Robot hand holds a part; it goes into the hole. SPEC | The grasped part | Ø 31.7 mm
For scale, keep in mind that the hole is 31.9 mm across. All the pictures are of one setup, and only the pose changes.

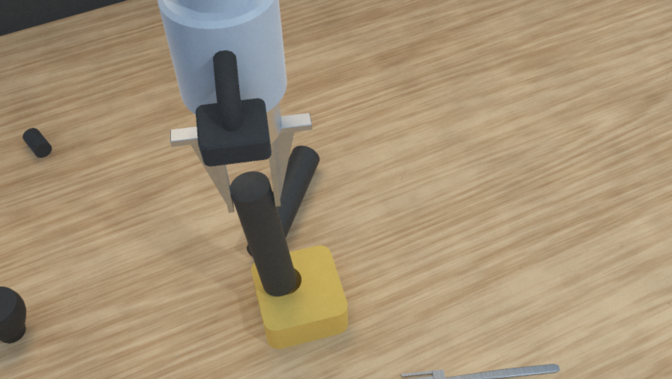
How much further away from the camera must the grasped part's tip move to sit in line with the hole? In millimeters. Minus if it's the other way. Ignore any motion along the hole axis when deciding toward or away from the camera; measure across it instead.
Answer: 3.8

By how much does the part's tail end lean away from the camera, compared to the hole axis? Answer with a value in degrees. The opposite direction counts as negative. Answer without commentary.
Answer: 1

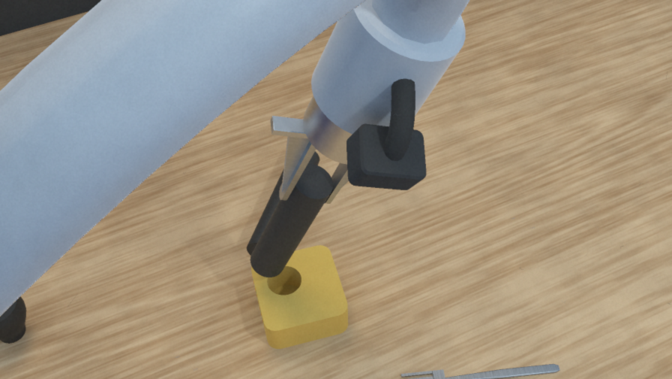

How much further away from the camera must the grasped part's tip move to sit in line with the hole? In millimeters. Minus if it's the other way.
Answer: -6.5

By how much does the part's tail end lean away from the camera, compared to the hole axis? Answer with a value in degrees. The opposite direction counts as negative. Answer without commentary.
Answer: -10

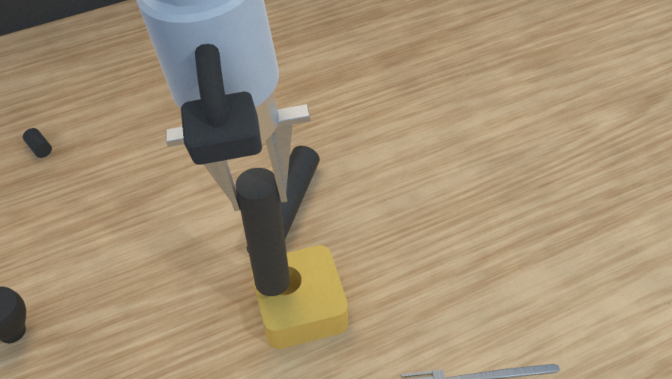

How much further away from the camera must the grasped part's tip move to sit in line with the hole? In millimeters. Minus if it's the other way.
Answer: 10.0

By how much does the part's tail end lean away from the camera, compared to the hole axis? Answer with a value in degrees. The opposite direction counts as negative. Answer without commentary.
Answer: 0

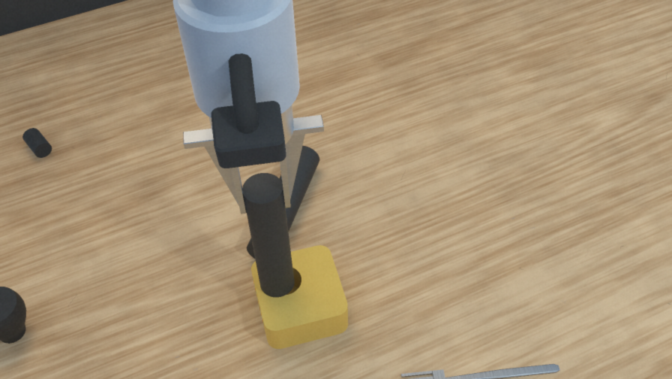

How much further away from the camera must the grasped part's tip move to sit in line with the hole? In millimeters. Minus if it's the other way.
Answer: 1.4

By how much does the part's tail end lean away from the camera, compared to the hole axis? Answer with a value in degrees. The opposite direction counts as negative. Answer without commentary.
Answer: 0

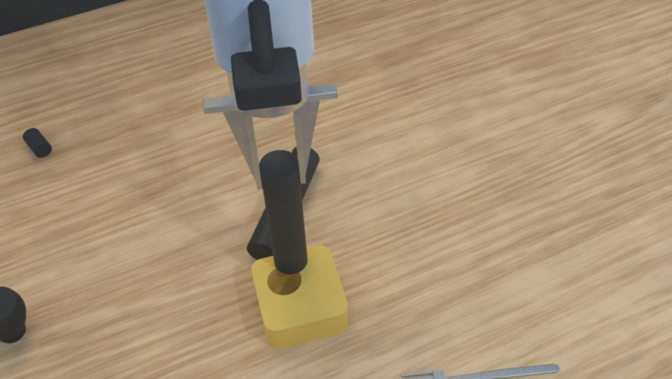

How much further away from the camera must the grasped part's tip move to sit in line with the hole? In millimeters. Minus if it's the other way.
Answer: -21.2

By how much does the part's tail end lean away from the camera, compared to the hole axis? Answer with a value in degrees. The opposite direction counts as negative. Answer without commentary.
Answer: 0

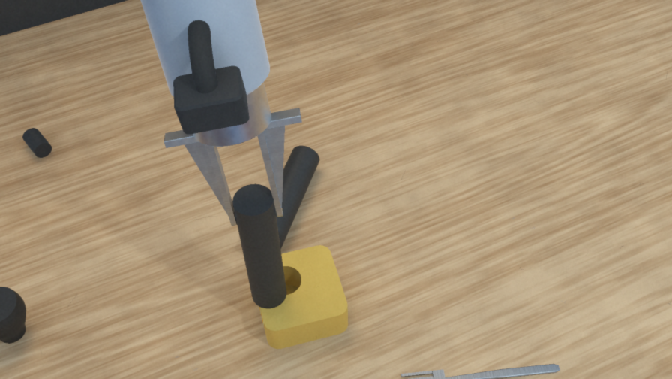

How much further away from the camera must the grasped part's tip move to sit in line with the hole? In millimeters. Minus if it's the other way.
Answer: 11.5

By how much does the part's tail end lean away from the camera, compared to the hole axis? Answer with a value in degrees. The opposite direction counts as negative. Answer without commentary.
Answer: 0

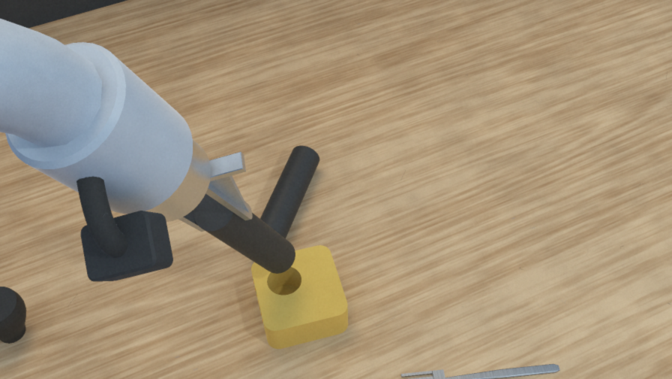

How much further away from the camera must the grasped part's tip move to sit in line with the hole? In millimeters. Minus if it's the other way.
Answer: -3.0

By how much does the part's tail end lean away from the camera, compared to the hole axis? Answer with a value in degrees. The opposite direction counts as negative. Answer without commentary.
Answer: -17

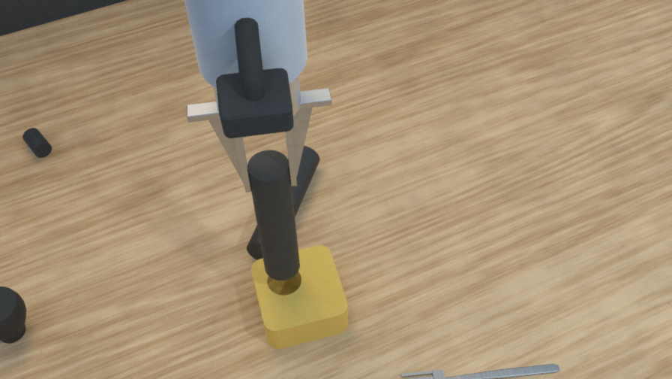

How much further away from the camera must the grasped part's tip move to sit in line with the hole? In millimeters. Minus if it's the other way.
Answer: 0.0

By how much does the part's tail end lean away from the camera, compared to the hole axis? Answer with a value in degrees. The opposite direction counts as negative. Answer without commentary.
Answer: 0
